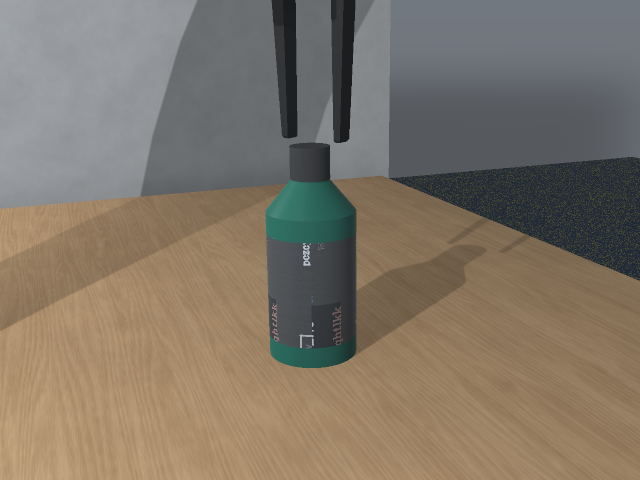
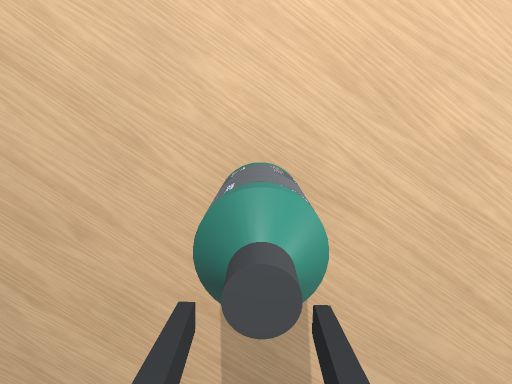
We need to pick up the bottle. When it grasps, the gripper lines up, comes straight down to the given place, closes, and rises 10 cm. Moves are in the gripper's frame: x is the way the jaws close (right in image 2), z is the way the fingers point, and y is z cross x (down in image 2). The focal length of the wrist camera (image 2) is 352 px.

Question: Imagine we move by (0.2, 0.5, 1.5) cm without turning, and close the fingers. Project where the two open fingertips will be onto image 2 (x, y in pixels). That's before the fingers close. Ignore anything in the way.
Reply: (207, 306) and (311, 309)

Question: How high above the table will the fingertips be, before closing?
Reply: 14.1 cm

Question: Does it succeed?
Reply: Yes

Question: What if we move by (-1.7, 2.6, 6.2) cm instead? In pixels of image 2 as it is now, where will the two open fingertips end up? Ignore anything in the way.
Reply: (184, 296) and (259, 298)

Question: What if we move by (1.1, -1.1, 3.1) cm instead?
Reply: (234, 250) and (328, 252)
